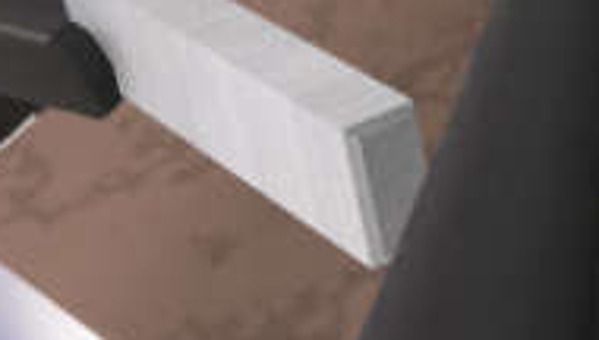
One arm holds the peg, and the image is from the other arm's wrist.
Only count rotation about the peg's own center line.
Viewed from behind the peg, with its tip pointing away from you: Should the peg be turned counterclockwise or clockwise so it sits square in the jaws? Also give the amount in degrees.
20.3° clockwise

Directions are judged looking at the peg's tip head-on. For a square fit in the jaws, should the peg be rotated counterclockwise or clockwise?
counterclockwise

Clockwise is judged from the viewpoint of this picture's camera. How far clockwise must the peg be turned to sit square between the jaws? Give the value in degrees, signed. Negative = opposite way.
-20.3

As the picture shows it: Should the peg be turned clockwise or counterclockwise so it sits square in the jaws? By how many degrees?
20.3° counterclockwise
